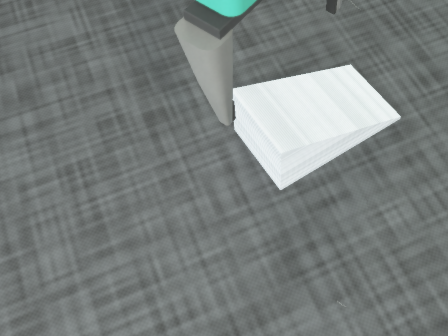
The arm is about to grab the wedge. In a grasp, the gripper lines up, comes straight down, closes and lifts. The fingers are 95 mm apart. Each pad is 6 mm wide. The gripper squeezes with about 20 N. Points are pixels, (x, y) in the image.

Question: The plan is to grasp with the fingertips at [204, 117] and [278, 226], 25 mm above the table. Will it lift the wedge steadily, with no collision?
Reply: No
